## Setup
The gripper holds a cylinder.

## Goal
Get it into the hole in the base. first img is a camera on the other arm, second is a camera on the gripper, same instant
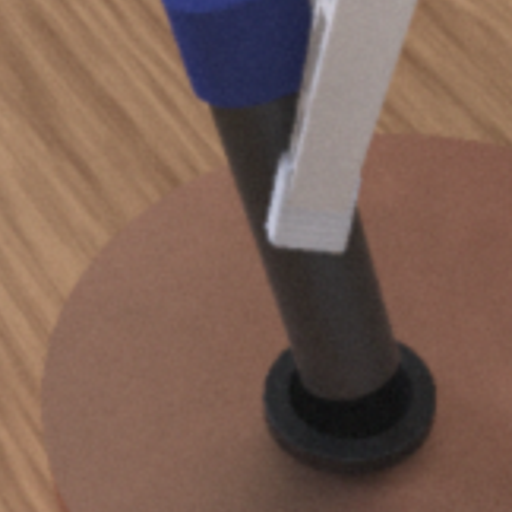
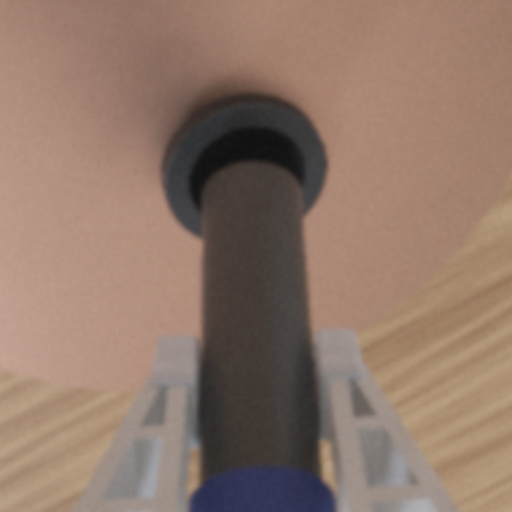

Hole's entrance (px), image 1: (350, 390)
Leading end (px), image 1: (352, 373)
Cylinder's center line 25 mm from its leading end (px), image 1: (320, 269)
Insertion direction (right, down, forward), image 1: [-0.10, 0.64, 0.76]
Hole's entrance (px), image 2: (248, 178)
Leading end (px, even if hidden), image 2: (251, 189)
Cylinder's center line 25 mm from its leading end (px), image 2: (255, 290)
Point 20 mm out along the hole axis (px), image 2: (272, 234)
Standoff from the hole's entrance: 5 mm
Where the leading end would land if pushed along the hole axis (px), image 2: (246, 177)
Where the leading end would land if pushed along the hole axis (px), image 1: (352, 389)
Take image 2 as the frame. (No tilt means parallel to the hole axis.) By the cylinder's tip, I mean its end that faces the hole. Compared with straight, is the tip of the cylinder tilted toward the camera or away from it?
The tip is tilted 9° toward the camera.
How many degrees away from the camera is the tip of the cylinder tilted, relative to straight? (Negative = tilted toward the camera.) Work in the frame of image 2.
-9°
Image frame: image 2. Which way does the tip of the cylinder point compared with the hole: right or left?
Right
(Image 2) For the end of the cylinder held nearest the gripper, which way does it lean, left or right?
left
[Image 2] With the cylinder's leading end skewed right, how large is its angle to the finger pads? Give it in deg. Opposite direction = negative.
0
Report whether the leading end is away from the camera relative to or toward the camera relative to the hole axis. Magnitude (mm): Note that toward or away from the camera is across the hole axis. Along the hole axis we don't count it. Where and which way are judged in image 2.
0 mm
